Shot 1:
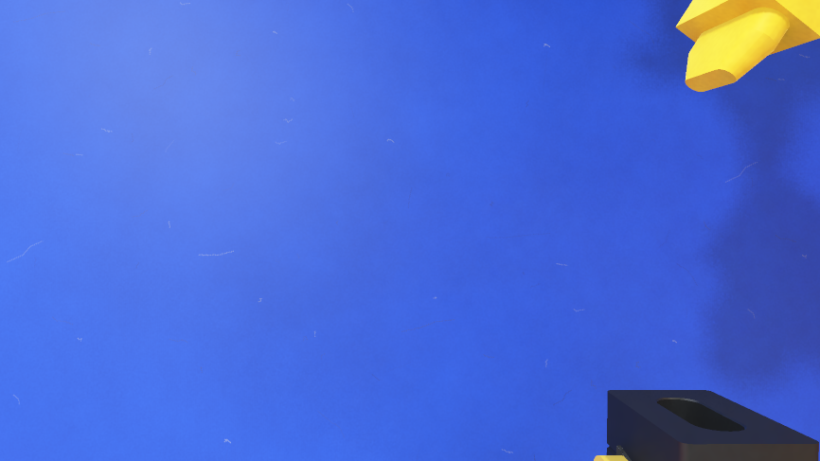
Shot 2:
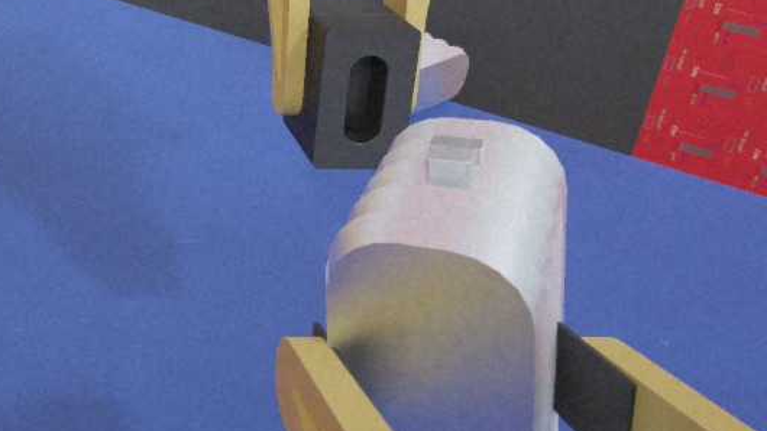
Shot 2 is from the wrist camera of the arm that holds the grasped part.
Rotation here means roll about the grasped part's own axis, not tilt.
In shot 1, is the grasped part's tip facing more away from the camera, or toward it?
Toward
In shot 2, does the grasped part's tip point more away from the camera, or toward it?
Away
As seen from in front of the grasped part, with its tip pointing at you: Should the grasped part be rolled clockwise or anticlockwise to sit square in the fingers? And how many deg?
Anticlockwise, 7 degrees
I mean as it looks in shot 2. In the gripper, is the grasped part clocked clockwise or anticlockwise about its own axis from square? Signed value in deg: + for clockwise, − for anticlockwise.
-7
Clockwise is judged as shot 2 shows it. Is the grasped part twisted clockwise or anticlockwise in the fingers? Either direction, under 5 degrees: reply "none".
Anticlockwise
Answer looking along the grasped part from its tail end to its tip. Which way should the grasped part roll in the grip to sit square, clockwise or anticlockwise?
Clockwise
